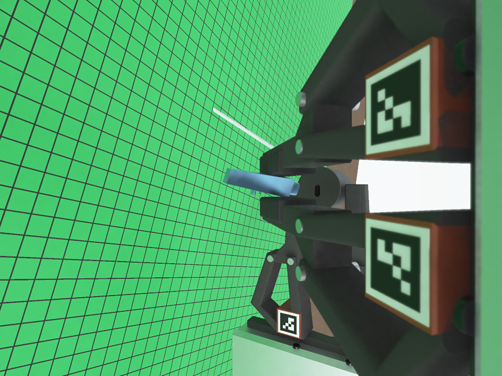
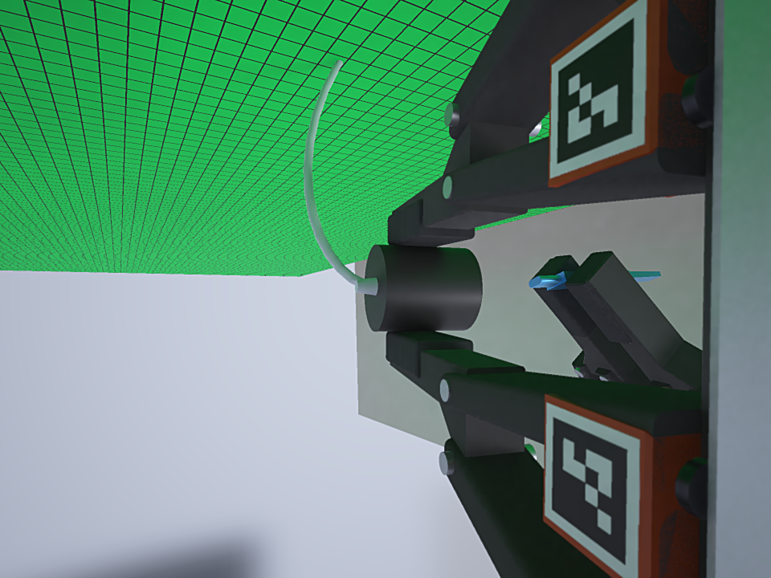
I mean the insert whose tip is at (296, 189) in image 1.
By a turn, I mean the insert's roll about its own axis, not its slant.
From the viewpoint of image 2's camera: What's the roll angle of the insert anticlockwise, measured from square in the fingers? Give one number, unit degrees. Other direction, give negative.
19.0
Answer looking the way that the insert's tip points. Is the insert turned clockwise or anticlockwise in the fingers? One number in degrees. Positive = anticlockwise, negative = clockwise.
-19.0
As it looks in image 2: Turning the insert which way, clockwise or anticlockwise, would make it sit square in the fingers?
clockwise
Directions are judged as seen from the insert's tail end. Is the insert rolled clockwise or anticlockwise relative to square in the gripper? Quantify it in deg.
clockwise, 19.0 deg
